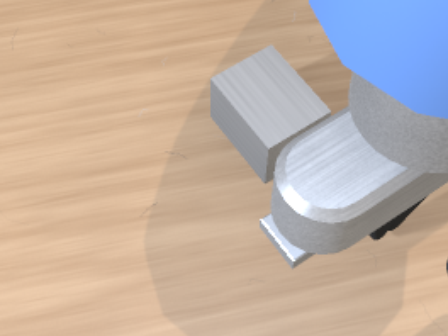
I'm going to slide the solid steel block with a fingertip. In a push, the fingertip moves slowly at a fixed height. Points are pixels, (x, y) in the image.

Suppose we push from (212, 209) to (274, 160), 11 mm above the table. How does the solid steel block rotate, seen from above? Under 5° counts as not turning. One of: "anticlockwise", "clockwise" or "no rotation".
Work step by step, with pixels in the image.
In the image, it goes mostly right.
The center of mass is at (268, 113). Projected to the push's height, it's at (267, 117).
The push's line passes below the center of mass.
Pushing right, below the center of mass, turns it counterclockwise.
Answer: anticlockwise
